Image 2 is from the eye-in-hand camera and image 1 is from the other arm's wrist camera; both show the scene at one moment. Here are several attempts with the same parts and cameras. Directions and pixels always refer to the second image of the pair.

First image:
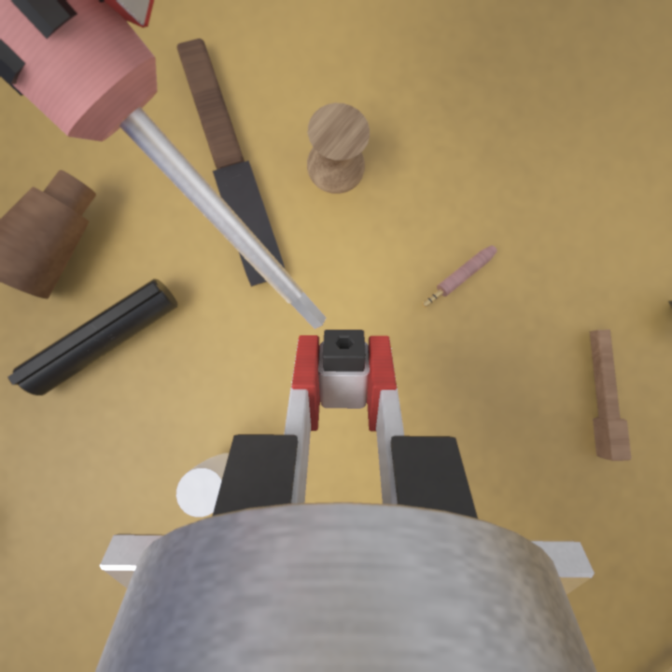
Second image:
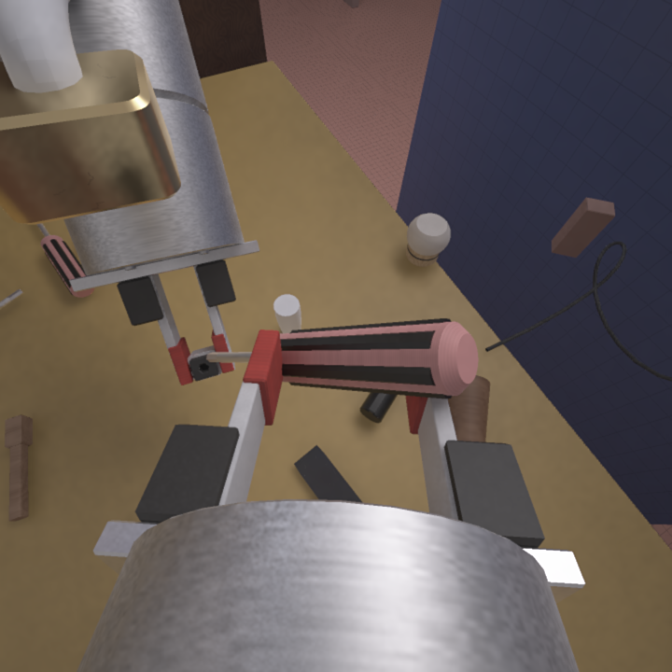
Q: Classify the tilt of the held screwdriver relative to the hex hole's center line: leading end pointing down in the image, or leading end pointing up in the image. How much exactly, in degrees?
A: 7 degrees down
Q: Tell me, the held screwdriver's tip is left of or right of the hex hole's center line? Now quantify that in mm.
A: 4 mm right
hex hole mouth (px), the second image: [204, 368]
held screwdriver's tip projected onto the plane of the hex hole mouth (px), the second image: [212, 352]

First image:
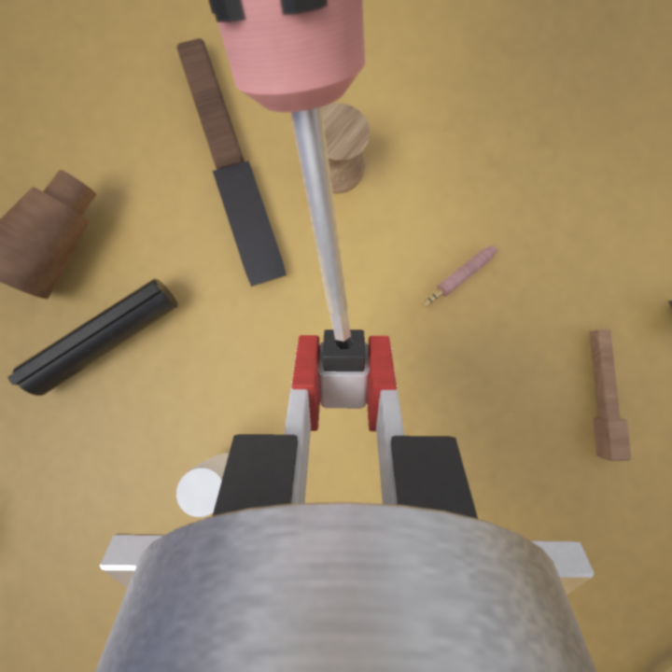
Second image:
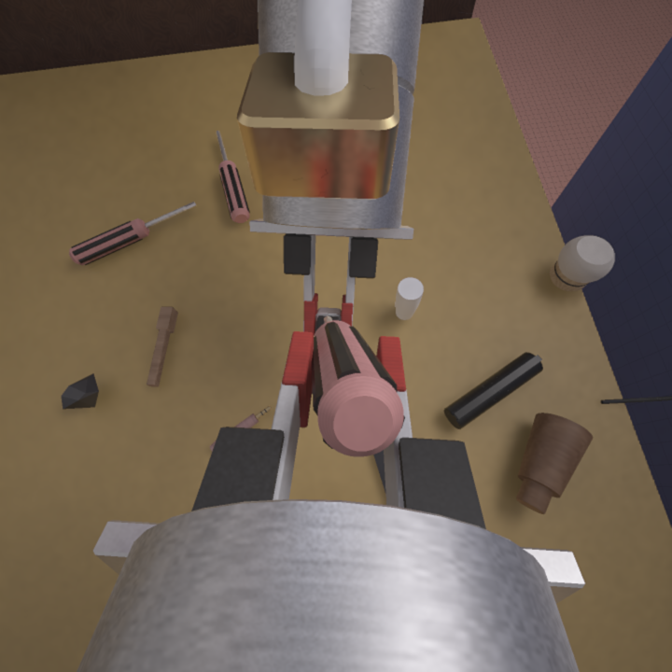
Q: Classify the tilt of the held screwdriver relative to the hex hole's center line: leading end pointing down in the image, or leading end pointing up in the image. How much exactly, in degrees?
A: 4 degrees down
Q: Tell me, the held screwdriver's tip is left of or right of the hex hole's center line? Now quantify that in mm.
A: 1 mm right
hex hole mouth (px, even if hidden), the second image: [327, 327]
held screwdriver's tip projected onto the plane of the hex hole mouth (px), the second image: [328, 315]

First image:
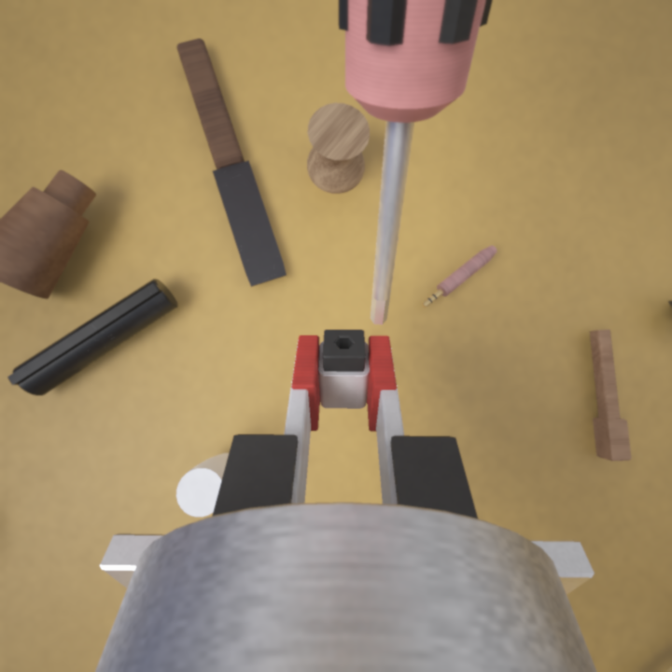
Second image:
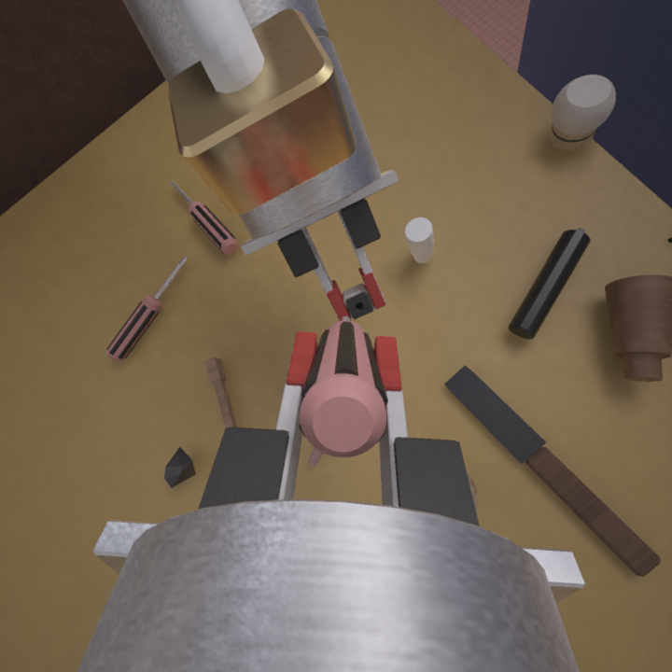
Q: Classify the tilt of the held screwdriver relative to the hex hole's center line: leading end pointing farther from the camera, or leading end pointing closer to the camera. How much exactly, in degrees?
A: 7 degrees farther
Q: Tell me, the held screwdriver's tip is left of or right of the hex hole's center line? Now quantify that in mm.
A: 9 mm left
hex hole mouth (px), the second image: [359, 307]
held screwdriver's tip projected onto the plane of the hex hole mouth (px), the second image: [345, 315]
